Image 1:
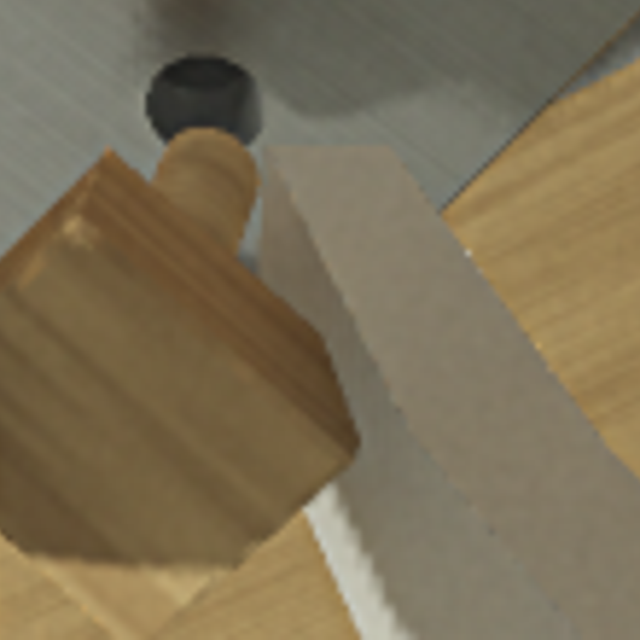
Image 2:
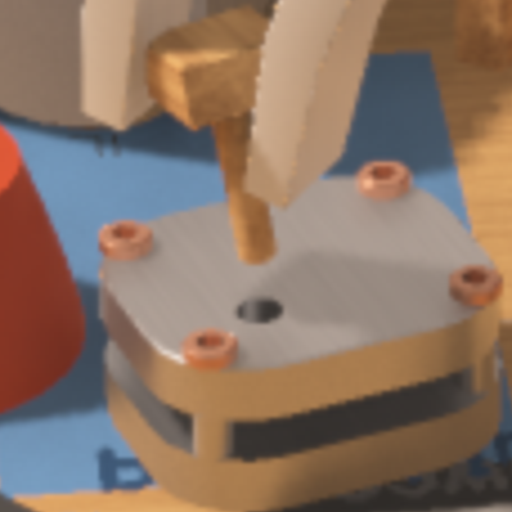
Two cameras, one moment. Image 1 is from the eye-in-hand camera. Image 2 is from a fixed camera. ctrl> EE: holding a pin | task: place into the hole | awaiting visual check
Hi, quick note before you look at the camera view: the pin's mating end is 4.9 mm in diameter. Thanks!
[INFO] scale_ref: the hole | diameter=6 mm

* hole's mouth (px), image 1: (205, 107)
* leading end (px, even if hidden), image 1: (212, 167)
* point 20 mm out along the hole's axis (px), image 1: (230, 309)
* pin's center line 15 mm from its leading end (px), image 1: (162, 298)
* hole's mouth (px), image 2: (259, 310)
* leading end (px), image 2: (259, 259)
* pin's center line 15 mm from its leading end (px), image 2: (236, 146)
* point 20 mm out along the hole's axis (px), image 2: (254, 170)
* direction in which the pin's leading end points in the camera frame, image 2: [0.16, 0.90, 0.41]
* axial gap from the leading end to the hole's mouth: 7 mm
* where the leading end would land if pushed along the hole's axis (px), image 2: (261, 308)
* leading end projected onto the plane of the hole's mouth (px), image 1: (204, 99)

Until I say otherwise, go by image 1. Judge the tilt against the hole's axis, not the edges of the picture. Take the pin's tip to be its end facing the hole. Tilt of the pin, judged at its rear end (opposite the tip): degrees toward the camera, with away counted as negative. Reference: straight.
5°

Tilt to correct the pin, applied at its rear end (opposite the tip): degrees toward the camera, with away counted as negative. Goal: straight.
-5°

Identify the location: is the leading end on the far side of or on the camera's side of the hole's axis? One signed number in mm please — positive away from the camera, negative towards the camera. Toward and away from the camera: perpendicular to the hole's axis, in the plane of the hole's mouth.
0

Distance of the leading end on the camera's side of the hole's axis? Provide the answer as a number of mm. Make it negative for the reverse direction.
0

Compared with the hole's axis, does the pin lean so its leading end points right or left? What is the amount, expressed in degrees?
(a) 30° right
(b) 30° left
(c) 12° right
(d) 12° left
c

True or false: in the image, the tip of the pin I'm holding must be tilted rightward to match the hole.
False

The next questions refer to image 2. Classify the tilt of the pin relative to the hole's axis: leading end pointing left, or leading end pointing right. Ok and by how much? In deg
9° right

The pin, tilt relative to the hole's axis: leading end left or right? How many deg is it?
9° right

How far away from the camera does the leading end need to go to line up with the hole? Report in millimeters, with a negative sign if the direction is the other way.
0

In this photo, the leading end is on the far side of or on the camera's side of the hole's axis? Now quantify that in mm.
0 mm
